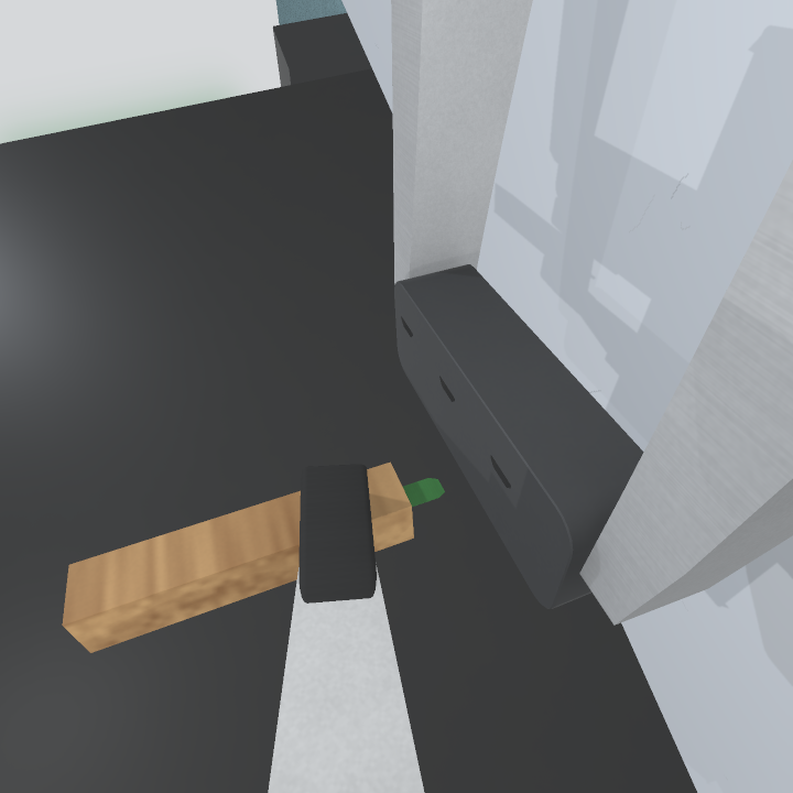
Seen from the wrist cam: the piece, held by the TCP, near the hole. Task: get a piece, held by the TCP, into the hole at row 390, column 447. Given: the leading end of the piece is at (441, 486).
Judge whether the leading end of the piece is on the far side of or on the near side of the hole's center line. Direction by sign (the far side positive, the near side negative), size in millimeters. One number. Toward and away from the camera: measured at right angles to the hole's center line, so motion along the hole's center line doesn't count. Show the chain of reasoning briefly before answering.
Tip at (441, 486), hole at (447, 390)
Gap along the axis ≈ 0.1 mm
Pushed straight in, it lands at (442, 486)
Its miss has a component of 34.0 px to the far side
Scale that way ≈ 1.36 px/mm
Offset = 34.0 / 1.36 = 25.0 mm
So: +25.0
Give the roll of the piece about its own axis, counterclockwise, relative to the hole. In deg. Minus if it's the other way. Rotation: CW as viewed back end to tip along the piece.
+3
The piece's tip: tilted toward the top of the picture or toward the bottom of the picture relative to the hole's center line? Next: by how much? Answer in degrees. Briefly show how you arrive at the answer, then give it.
Tip at (441, 486)
50 mm back along its center line: (215, 562)
If it were straight, that would be at (215, 562)
The difference has a component of 0.0 px toward the top of the picture
At about 5.0 px/mm, that's 0.0 / 5.0 = 0.0 mm
Its back end leans asin(0.0 / 50) = 0° that way
So: 0°
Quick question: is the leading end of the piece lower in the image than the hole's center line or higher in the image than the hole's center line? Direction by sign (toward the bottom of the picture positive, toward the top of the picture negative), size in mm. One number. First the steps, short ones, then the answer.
Tip at (441, 486), hole at (447, 390)
Gap along the axis ≈ 0.1 mm
Pushed straight in, it lands at (442, 486)
Its miss has a component of 88.9 px toward the bottom of the picture
Scale that way ≈ 4.95 px/mm
Offset = 88.9 / 4.95 = 18.0 mm
So: +18.0
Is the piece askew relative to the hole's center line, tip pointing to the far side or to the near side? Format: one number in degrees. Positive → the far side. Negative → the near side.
0
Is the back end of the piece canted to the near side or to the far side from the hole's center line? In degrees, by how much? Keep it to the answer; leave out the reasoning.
0°
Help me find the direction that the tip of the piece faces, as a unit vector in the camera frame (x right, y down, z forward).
[0.94, -0.27, 0.22]
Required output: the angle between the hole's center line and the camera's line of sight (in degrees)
72
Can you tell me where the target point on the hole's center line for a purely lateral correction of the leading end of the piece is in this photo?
(446, 390)
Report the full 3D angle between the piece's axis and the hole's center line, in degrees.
0
